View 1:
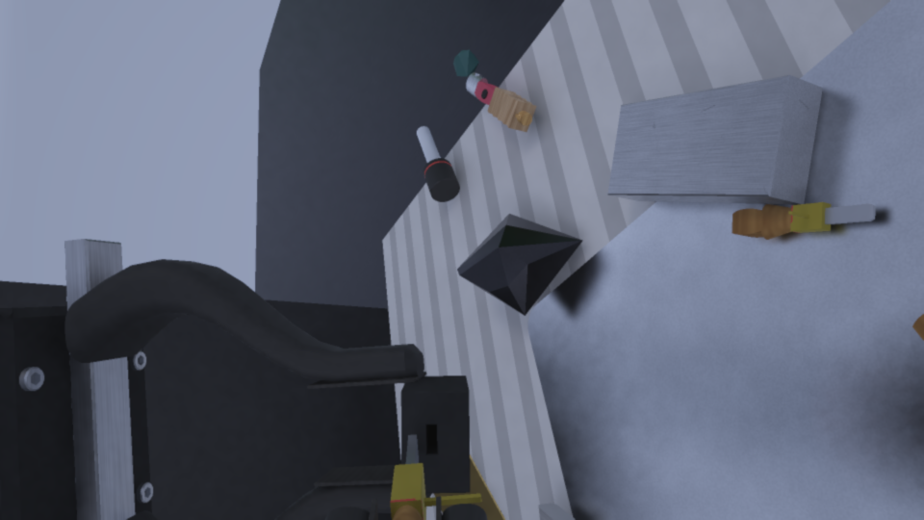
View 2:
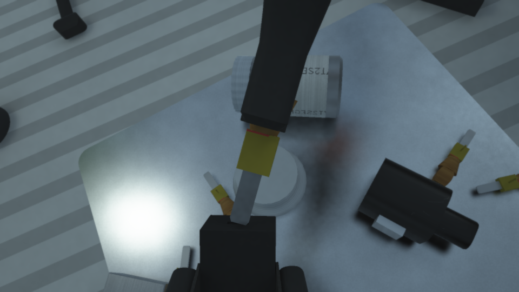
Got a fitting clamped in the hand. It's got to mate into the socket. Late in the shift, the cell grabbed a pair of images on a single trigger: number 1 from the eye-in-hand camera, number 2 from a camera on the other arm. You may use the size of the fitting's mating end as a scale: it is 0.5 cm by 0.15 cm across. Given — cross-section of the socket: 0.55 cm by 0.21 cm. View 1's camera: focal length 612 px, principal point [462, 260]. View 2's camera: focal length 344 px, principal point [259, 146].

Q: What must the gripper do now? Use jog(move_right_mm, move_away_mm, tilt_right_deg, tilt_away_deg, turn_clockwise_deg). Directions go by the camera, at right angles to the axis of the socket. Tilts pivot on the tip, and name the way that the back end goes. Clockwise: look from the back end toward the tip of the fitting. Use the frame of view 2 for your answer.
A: jog(-0.1, 3.4, -15, 1, 3)
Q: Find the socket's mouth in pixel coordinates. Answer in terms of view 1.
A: [431, 439]
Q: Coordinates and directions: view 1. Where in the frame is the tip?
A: [413, 444]
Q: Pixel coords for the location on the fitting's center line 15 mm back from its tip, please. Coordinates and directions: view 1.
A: [410, 490]
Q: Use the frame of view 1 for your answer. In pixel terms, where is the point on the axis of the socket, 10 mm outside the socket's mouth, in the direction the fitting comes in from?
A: [430, 453]
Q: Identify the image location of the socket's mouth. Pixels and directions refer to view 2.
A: [238, 222]
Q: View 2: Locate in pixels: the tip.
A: [238, 222]
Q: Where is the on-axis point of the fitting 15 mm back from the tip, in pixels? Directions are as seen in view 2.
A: [253, 167]
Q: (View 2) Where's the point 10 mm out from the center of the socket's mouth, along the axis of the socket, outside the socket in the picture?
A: [237, 186]
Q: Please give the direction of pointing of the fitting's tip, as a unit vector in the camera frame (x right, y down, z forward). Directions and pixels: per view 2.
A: [-0.27, 0.96, 0.08]
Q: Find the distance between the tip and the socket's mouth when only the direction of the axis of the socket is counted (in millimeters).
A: 1.1
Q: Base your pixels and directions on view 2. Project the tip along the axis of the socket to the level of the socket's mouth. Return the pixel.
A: [238, 226]
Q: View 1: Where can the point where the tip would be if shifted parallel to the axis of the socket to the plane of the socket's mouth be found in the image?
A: [414, 442]
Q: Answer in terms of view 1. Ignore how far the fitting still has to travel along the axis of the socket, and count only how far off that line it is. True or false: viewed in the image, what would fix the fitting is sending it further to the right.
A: True
